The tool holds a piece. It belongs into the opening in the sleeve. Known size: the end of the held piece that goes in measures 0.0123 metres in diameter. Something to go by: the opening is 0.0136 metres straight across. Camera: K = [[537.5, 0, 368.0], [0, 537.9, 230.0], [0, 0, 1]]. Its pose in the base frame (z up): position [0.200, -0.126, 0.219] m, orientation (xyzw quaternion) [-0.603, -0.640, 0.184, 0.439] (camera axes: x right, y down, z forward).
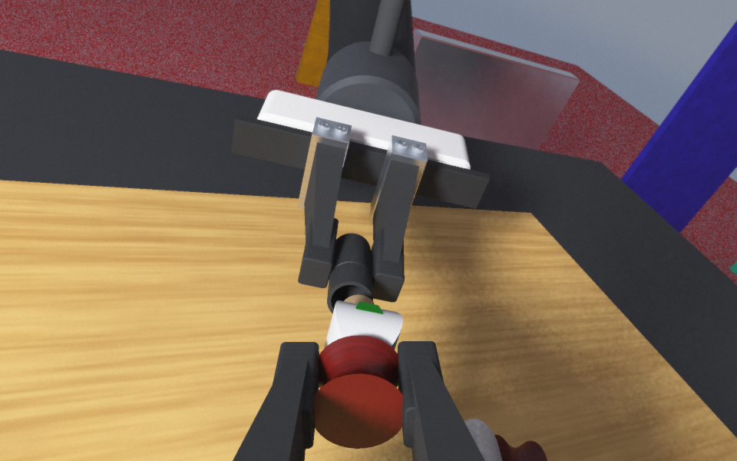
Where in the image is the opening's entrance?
(350, 301)
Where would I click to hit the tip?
(358, 308)
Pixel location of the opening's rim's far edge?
(349, 317)
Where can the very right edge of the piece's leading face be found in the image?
(374, 309)
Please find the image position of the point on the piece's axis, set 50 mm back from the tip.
(358, 412)
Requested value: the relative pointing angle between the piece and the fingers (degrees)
0°
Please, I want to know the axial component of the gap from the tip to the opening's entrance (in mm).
3.2 mm
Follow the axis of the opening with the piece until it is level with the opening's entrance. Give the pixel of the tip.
(358, 303)
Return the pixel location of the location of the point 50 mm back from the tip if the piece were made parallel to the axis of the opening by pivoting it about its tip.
(358, 412)
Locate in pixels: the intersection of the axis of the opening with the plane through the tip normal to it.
(349, 306)
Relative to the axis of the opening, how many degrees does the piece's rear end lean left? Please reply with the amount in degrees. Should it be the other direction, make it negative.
0
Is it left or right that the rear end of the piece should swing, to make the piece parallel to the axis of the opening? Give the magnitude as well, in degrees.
0°
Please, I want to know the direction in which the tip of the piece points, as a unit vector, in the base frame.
[-0.97, 0.16, -0.18]
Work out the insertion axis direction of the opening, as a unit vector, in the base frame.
[-0.97, 0.16, -0.18]
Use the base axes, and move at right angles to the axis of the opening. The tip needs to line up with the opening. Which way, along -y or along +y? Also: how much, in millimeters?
-y, 3.1 mm
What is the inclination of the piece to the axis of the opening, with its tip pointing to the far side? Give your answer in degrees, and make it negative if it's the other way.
0
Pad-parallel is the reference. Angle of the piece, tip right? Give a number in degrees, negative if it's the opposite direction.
0
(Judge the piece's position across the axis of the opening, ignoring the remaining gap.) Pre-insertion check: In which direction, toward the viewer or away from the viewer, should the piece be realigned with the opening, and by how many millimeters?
Toward the viewer, 1.0 mm
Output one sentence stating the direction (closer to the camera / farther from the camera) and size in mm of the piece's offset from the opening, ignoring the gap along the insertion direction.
The piece is 1.0 mm farther from the camera.
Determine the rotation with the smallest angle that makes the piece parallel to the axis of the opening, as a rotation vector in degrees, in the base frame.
[0, 0, 0]
